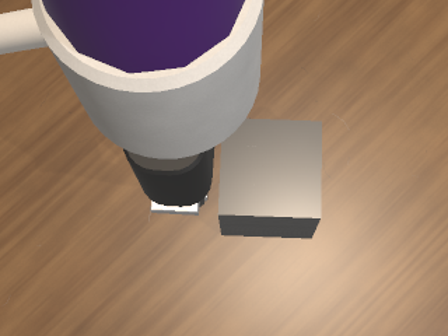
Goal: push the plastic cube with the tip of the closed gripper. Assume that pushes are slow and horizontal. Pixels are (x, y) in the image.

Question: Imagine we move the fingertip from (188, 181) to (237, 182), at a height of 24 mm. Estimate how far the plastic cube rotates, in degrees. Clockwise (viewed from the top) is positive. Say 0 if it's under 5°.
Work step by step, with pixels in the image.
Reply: In the image, it goes mostly right.
The center of mass is at (269, 181).
The push's line passes through the center of mass.
Pushing right, through the center of mass, slides it with almost no turn.
Answer: 0
